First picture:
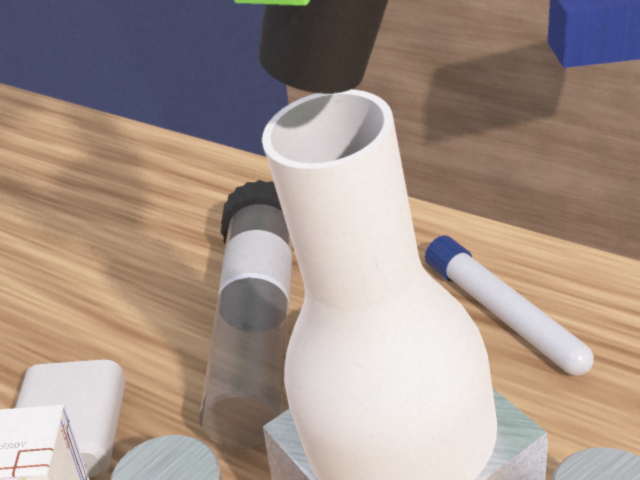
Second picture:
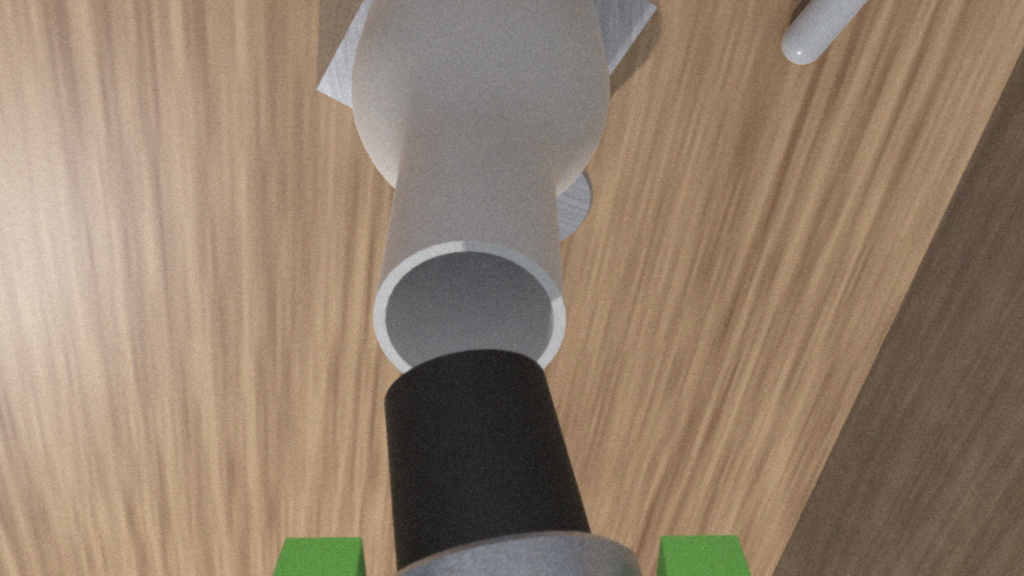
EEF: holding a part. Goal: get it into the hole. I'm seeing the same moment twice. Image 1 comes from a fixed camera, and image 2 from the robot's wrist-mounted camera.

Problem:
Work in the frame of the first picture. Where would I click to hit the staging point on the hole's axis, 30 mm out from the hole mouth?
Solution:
[296, 1]
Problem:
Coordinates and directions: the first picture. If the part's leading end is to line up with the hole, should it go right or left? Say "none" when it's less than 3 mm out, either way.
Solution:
none
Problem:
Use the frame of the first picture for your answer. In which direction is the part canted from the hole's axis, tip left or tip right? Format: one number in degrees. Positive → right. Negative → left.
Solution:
-23
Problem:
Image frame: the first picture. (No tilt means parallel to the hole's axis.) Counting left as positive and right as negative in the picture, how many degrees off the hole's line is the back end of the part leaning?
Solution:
-23°
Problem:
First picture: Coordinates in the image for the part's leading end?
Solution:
[311, 63]
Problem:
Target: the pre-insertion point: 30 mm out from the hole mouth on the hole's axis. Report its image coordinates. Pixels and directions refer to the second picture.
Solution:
[462, 468]
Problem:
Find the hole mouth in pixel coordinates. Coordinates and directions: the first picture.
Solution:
[326, 127]
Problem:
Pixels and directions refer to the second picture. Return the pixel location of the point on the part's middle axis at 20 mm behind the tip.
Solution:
[491, 534]
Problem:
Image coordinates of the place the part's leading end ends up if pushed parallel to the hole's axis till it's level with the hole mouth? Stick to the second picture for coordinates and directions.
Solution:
[469, 322]
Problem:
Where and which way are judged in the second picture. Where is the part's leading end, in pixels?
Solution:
[465, 393]
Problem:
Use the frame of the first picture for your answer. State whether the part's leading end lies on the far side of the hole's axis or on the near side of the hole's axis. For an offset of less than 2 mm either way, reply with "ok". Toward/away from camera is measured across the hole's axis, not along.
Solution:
ok
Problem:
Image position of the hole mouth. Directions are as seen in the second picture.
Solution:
[469, 322]
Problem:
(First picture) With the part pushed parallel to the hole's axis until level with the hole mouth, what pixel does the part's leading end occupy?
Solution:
[326, 127]
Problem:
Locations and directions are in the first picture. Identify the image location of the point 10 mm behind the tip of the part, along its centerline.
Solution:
[321, 19]
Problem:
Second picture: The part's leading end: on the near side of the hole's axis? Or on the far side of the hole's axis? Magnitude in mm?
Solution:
0.0 mm
